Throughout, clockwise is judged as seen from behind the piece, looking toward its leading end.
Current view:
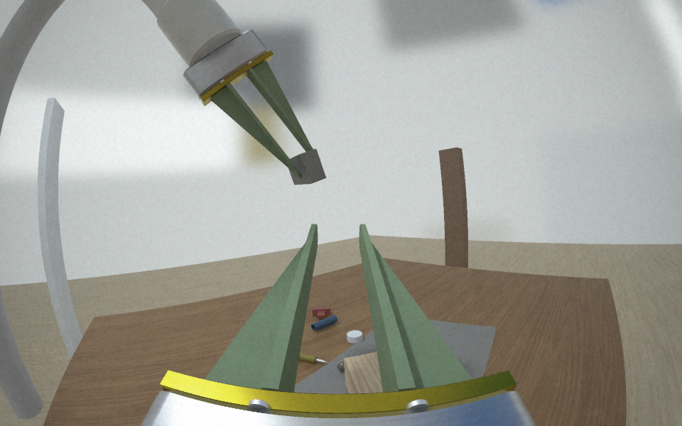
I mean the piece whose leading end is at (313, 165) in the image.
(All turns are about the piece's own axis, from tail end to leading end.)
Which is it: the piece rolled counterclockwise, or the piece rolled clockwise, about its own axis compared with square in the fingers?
counterclockwise
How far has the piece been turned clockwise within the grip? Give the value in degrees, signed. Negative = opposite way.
-20
